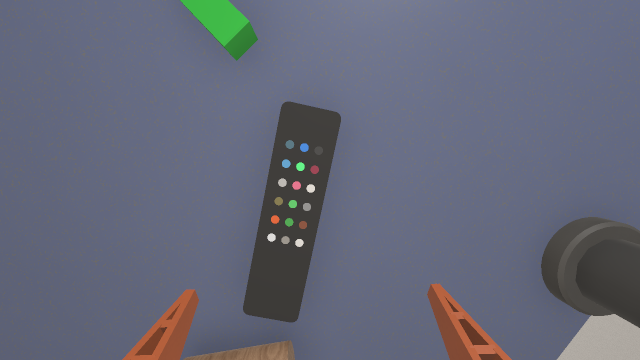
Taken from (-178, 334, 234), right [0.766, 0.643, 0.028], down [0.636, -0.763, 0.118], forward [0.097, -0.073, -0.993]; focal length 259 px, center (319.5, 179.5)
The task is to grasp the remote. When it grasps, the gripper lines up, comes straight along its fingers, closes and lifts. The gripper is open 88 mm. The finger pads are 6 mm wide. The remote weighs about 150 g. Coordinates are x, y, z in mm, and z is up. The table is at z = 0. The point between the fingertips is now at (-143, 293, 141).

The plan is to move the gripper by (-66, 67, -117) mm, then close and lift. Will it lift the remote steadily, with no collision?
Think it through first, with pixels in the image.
Open fingertips: (246, 97) and (359, 97)
Their height above the table: 24 mm
Way in: clear.
Between the pads: nothing. They close 8 mm to the side of it.
Answer: No.

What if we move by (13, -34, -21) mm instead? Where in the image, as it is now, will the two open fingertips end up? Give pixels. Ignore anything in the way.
(195, 339) and (381, 334)

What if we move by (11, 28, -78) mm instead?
(287, 209) and (417, 207)

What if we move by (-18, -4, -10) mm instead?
(167, 262) and (381, 257)

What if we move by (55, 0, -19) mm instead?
(309, 340) and (493, 335)
